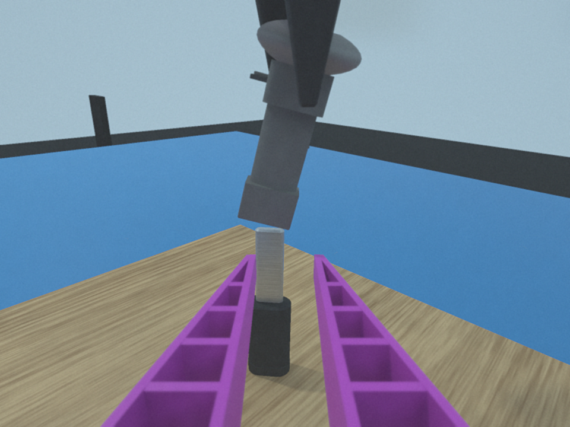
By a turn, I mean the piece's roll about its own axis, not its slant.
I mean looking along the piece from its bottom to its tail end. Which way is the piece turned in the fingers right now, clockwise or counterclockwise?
Counterclockwise
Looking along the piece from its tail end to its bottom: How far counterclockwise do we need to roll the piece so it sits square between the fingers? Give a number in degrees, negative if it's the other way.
+14
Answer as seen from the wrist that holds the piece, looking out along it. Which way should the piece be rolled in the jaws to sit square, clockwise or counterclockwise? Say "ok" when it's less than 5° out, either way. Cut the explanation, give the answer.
Counterclockwise
